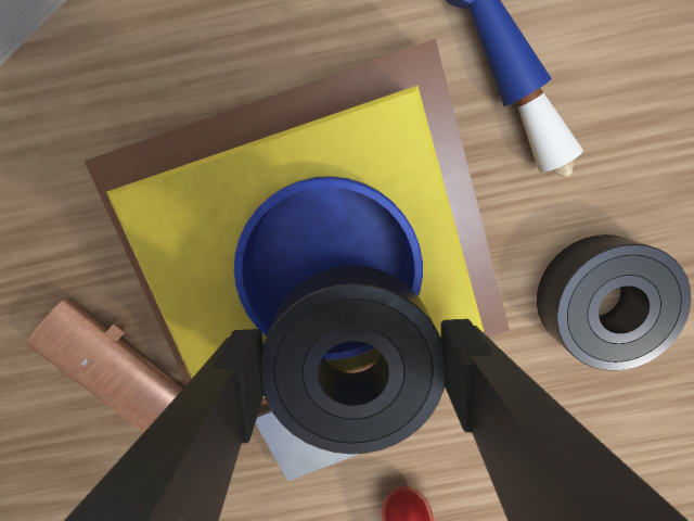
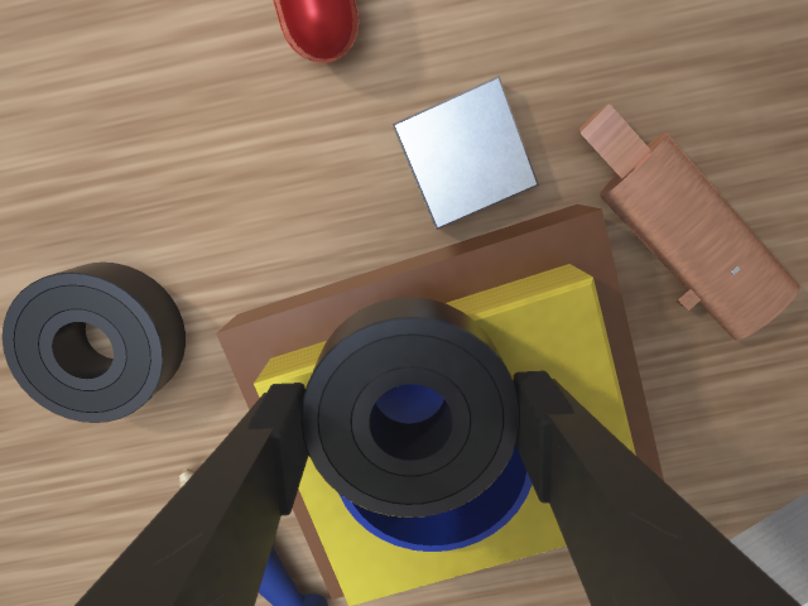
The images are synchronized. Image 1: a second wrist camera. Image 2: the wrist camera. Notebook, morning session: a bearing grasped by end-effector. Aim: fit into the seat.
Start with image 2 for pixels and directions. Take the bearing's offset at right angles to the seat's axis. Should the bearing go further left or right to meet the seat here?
right

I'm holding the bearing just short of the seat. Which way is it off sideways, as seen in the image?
Left.

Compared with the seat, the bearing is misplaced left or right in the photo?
Left

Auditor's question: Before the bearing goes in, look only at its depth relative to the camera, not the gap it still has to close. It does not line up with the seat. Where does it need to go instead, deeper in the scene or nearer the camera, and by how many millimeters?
Deeper in the scene, 18.6 mm
